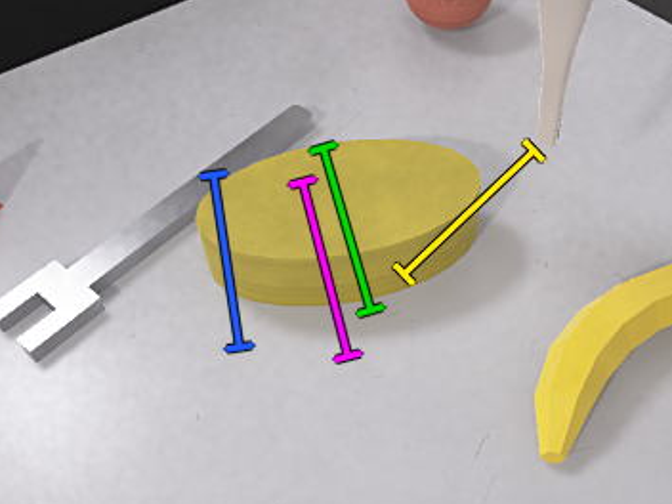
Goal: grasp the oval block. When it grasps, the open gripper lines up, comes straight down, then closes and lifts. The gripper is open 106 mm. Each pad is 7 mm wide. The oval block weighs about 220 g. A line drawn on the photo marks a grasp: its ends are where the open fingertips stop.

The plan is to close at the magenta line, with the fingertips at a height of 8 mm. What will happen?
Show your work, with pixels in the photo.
Open fingertips: (302, 182) and (348, 356)
Way in: clear.
The fingers overlap it by 25 mm from their tips.
Width at the pads: 69 mm
Once gripped, the pads press on it about 5° from head-on.
Weight: about 220 g
Center of mass: (342, 219), 13 mm horizontally from the middle of where it's gripped
The pads can hold that.
Answer: It's held firmly, and lifts cleanly.
